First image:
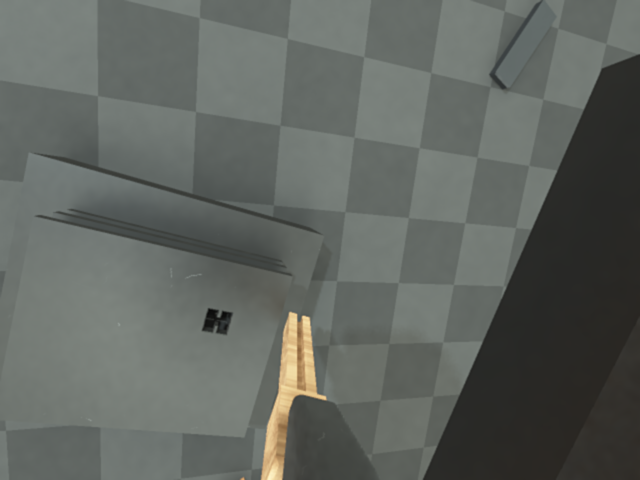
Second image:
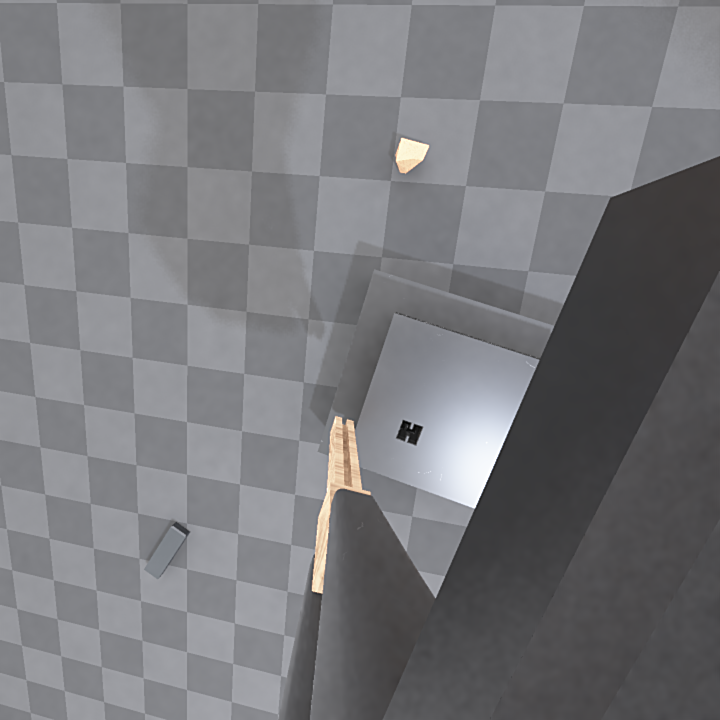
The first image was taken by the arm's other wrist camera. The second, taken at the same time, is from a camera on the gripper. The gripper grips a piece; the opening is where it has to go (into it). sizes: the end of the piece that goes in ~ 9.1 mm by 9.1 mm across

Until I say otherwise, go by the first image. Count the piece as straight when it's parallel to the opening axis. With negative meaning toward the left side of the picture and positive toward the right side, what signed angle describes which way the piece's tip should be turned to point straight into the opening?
-11°
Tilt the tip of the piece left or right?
Left
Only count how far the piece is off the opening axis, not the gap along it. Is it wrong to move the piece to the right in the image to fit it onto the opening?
Yes
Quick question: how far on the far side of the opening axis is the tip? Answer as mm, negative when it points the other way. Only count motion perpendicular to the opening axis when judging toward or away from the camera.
8.8
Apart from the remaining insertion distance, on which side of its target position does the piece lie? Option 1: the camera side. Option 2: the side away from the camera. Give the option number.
2
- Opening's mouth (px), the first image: (217, 322)
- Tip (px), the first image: (296, 323)
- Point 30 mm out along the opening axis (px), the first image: (215, 356)
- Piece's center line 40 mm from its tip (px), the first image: (296, 372)
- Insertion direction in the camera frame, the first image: [-0.27, -0.20, 0.94]
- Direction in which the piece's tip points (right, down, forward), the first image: [-0.07, -0.19, 0.98]
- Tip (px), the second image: (341, 426)
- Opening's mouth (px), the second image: (409, 432)
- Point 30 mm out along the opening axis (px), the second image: (411, 463)
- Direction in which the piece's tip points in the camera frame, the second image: [-0.07, -0.19, 0.98]
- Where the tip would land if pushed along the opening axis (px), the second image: (343, 423)
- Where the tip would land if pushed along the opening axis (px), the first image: (294, 320)
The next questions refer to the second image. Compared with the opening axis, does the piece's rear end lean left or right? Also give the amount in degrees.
Right, 11 deg
